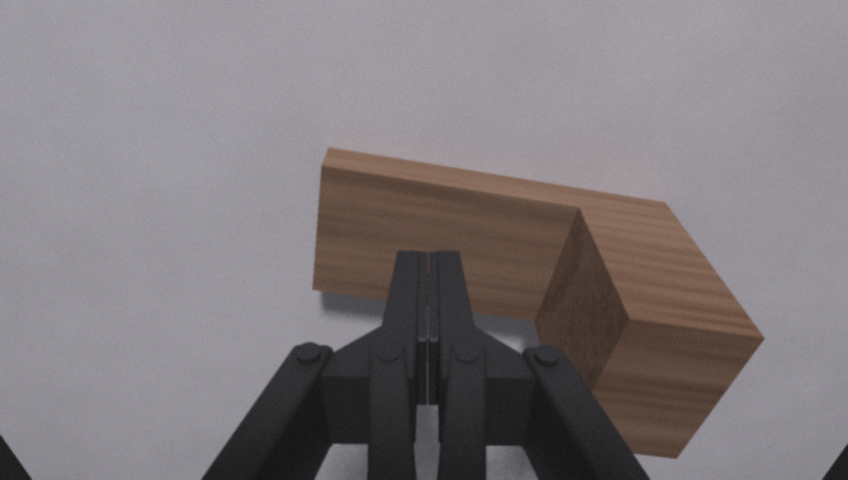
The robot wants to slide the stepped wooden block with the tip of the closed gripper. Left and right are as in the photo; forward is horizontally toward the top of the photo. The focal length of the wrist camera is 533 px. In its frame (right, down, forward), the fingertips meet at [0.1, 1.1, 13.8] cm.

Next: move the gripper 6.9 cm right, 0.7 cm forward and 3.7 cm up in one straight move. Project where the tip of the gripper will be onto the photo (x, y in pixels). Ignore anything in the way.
[784, 375]

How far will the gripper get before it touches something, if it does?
About 3.3 cm

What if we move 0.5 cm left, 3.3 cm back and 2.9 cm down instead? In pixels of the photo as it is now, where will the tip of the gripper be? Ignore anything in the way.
[412, 306]

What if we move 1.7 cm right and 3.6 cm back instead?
[486, 377]
